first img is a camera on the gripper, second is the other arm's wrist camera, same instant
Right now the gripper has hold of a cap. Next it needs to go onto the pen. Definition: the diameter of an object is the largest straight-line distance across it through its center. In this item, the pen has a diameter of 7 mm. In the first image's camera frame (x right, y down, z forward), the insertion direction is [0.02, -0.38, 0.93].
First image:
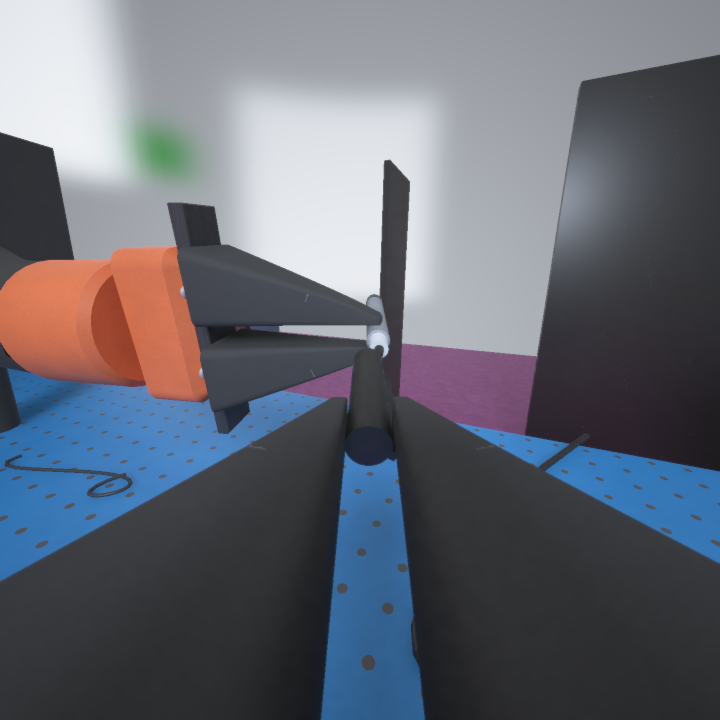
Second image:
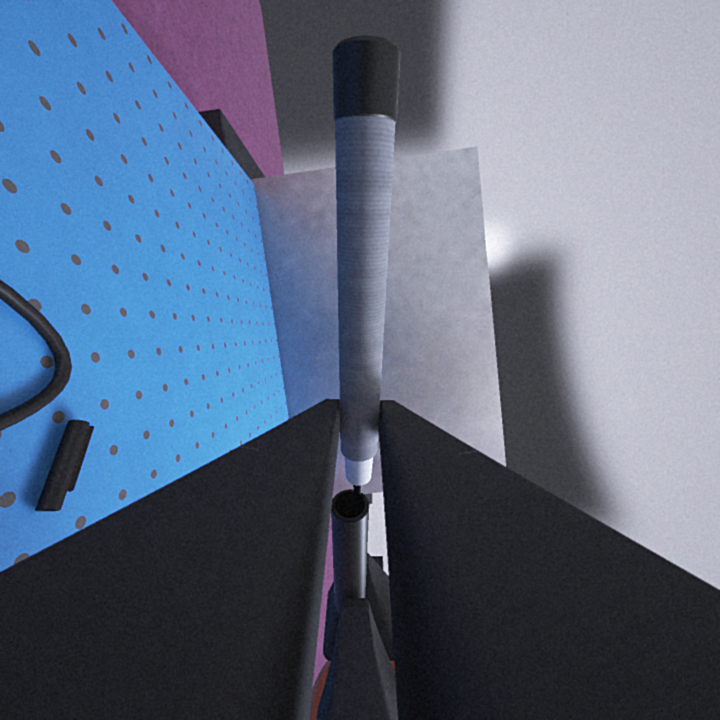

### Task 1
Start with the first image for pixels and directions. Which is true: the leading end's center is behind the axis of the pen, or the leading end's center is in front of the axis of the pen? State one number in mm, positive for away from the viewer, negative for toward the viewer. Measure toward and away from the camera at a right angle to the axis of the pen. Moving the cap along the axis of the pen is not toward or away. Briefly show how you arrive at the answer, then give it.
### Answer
The first image: leading end at (367, 361), pen at (379, 355)
The second image: leading end at (350, 504), pen at (358, 491)
Let g be the gap along the axis, d the offset away from the first image's camera, and s the offset to the right in the first image
s ≈ -3.9 mm
In the first image it looks 1.5 mm out along the axis: 0.36 g + 0.93 d + 0.05 s = 1.5
In the second image it looks 3.0 mm out along the axis: 0.64 g - 0.04 d - 0.77 s = 3.0
Solving: g = 0.1 mm, d = 1.8 mm
So: 1.8
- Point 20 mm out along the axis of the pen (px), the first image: (382, 382)
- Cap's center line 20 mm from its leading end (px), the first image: (368, 389)
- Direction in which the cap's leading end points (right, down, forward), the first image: [0.02, -0.38, 0.93]
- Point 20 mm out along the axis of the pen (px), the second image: (357, 539)
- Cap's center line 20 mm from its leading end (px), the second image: (350, 552)
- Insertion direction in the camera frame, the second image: [0.02, -0.89, -0.46]
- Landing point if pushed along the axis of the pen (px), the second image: (350, 503)
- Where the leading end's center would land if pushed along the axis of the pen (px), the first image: (367, 361)
